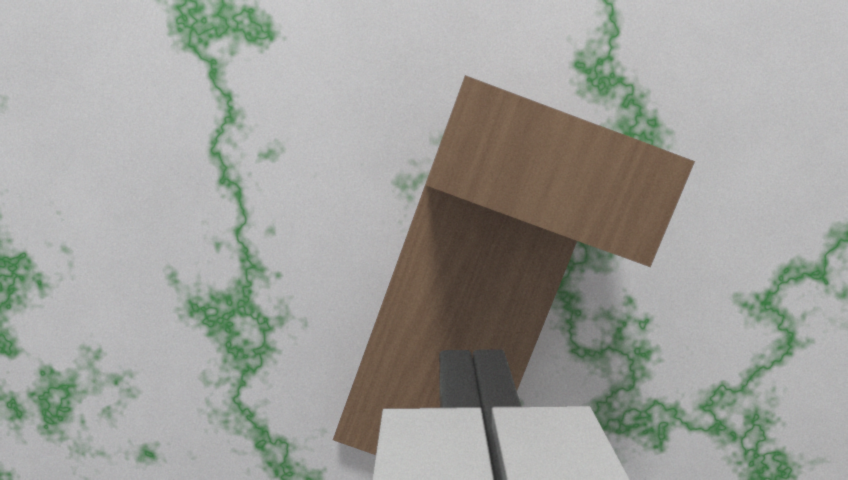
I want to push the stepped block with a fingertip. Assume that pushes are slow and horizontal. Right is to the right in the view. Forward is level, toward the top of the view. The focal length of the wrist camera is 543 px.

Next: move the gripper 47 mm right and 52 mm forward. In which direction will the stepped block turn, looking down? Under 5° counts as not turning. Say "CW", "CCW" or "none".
CCW
